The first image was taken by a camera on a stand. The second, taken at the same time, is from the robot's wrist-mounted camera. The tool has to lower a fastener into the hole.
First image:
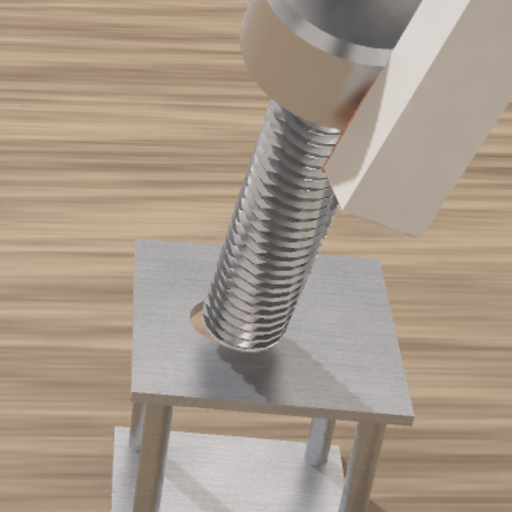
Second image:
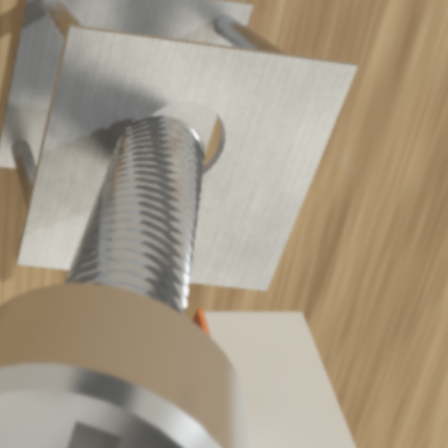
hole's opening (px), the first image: (234, 321)
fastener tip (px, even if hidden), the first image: (243, 319)
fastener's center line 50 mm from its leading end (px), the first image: (313, 132)
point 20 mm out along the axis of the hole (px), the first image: (249, 226)
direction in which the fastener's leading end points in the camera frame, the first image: [-0.11, 0.54, 0.83]
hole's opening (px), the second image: (180, 143)
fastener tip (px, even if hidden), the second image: (159, 153)
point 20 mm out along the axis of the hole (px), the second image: (218, 192)
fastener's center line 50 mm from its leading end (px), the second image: (120, 311)
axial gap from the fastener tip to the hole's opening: 3.7 mm
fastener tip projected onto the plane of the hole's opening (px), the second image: (153, 145)
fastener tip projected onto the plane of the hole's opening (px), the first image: (241, 336)
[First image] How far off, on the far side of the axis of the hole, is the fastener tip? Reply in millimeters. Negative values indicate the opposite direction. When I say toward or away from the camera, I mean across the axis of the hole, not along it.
-4.7
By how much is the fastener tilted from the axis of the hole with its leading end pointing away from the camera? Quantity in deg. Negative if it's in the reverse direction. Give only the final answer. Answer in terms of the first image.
+21
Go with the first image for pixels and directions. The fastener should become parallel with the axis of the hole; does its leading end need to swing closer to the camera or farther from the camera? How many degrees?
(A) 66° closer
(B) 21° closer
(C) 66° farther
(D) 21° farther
B
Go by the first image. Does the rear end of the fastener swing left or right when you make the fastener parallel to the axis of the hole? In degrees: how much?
left, 7°
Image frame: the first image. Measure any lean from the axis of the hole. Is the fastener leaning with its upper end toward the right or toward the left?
Its upper end is leaning toward the right.
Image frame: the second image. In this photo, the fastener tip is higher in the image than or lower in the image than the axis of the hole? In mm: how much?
lower, 0.3 mm
